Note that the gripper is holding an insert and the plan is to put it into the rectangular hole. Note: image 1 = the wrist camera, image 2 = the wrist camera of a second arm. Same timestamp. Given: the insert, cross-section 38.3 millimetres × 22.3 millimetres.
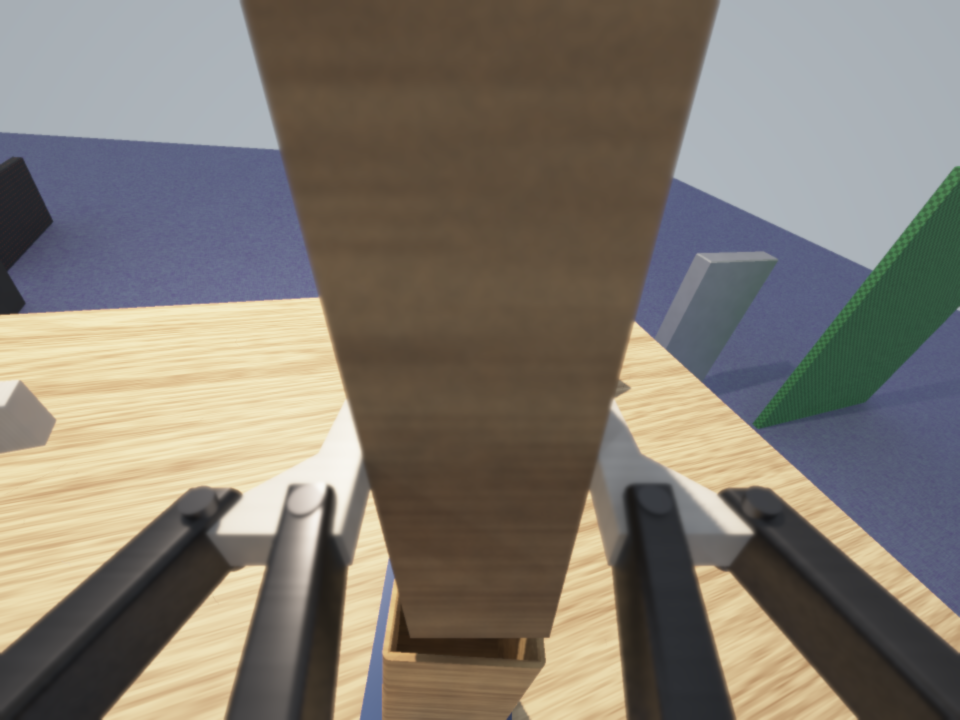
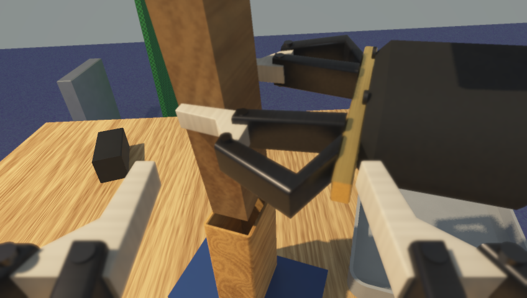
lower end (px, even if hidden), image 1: [480, 596]
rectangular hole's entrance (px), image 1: [467, 605]
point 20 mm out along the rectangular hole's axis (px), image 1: [476, 575]
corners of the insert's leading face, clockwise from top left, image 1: [423, 563], [536, 563], [544, 634], [415, 634]
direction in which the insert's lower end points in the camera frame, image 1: [0.00, 0.79, 0.62]
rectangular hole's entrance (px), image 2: [241, 204]
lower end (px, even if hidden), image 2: [242, 193]
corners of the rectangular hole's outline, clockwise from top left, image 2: [236, 180], [272, 187], [248, 234], [207, 223]
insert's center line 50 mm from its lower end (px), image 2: [229, 131]
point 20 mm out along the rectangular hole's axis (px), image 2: [239, 179]
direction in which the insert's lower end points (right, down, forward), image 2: [0.10, 0.74, 0.66]
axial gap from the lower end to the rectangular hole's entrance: 6.6 mm
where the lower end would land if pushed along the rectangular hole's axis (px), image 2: [243, 201]
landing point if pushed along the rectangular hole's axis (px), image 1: [476, 606]
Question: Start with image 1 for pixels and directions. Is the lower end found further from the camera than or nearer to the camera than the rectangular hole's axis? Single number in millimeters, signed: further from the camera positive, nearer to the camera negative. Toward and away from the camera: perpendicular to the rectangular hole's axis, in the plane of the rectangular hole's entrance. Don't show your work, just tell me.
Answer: 1.0
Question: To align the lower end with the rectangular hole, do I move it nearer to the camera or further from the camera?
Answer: nearer
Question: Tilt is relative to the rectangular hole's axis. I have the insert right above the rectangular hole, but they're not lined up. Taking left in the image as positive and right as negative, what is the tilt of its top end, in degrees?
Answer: 8.0°
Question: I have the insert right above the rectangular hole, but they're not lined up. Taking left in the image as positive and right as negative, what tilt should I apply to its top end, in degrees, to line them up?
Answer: -8.0°
